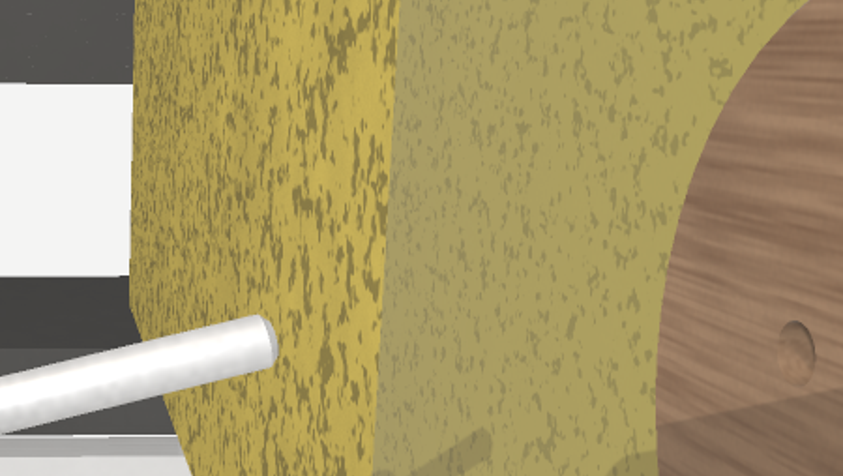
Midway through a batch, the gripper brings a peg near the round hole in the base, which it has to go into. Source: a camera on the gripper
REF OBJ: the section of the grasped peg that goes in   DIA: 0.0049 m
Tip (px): (272, 338)
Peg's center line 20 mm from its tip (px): (57, 391)
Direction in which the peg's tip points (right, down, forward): [0.97, -0.23, 0.10]
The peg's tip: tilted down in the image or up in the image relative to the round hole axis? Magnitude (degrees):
Up, 13°
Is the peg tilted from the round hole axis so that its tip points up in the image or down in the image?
Up
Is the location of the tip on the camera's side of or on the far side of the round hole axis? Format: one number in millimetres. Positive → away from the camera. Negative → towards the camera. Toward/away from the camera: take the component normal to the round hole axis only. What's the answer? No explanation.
7.2
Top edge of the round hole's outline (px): (794, 320)
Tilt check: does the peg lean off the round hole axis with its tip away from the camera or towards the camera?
Away
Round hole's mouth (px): (796, 353)
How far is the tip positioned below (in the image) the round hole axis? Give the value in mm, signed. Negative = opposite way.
-1.5
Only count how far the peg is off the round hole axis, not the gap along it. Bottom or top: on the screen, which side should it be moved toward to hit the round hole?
bottom
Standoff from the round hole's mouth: 44.3 mm
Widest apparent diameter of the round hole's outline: 67 px
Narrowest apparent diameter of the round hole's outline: 38 px
